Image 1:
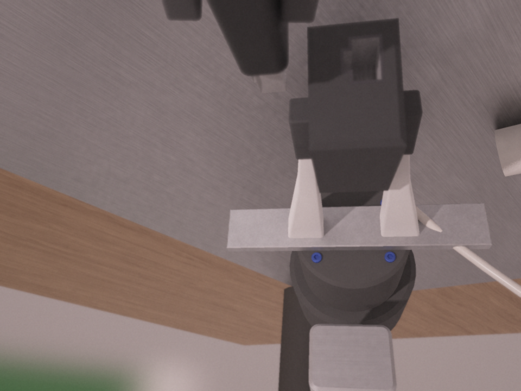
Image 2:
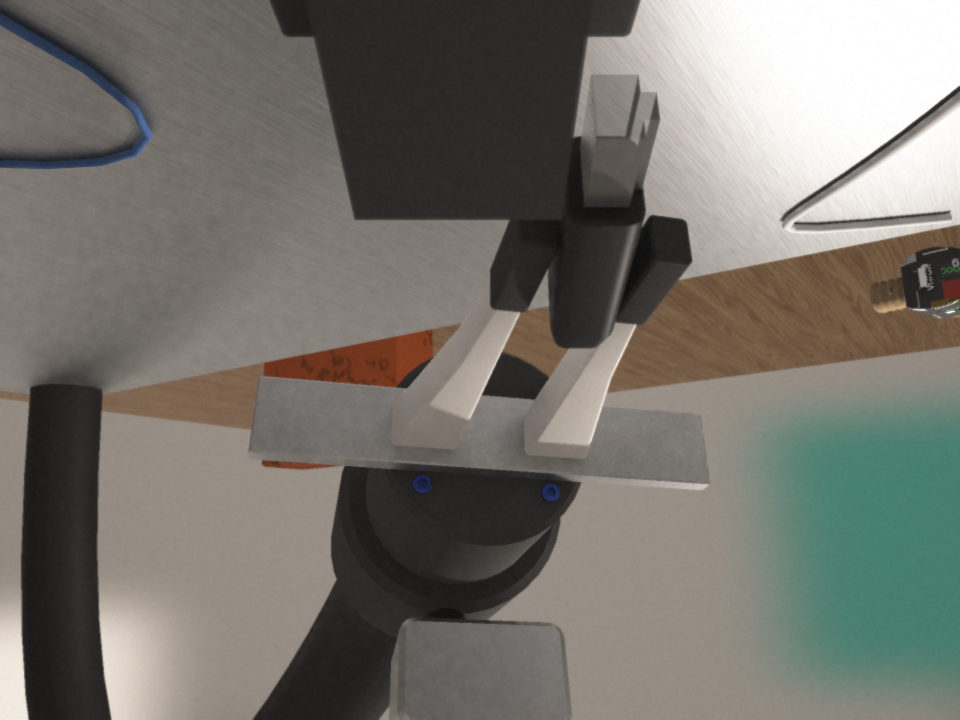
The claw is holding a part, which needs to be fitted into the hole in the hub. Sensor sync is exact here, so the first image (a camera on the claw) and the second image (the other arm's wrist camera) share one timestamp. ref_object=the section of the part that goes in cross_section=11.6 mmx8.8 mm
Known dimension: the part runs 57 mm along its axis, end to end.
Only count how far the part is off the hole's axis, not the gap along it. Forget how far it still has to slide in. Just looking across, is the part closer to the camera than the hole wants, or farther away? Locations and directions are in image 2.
closer
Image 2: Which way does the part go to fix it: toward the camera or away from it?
Away from the camera, 0.7 mm.
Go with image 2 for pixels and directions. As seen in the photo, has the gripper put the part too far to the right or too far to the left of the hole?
It has put it too far to the right.
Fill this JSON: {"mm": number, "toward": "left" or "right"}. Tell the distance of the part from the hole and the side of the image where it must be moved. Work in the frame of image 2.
{"mm": 24.6, "toward": "left"}
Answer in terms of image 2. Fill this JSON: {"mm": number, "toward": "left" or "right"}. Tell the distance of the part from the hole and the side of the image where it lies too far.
{"mm": 24.6, "toward": "right"}
